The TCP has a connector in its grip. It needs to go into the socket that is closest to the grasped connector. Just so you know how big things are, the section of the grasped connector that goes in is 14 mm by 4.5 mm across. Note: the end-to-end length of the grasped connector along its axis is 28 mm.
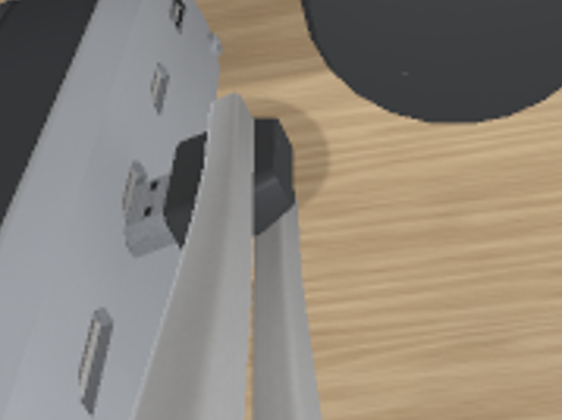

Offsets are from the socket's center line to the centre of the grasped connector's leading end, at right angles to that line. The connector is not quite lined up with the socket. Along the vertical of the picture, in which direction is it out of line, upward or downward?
Downward
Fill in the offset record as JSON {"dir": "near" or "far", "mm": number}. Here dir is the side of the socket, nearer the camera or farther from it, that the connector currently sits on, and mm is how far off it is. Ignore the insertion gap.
{"dir": "near", "mm": 3}
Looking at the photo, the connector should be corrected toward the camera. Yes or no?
No
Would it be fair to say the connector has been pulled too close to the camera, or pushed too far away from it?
pulled
